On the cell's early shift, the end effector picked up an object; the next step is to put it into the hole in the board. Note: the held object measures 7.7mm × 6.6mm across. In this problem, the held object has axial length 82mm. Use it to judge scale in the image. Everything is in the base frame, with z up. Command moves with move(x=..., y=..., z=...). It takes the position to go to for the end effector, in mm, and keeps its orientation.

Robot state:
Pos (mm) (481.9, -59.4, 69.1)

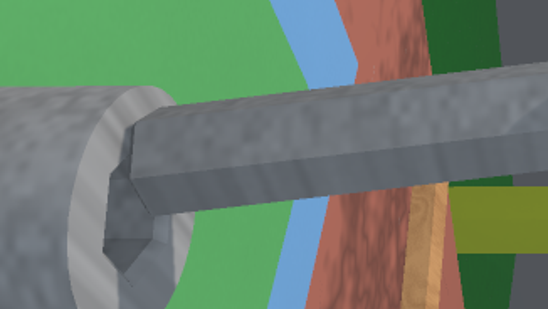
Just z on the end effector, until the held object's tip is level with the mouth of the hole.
move(x=481.9, y=-59.4, z=68.6)
